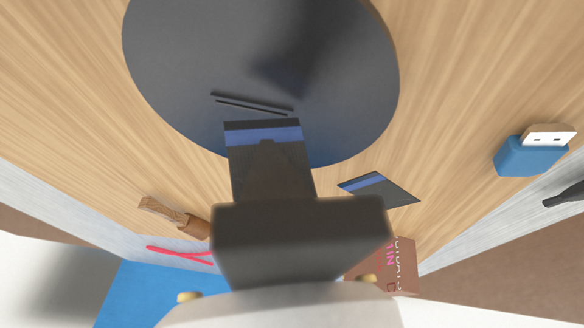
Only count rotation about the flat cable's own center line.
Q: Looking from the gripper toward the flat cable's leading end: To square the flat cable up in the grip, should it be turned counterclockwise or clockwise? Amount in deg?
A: counterclockwise, 4 degrees
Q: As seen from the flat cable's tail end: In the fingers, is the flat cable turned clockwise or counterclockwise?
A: clockwise
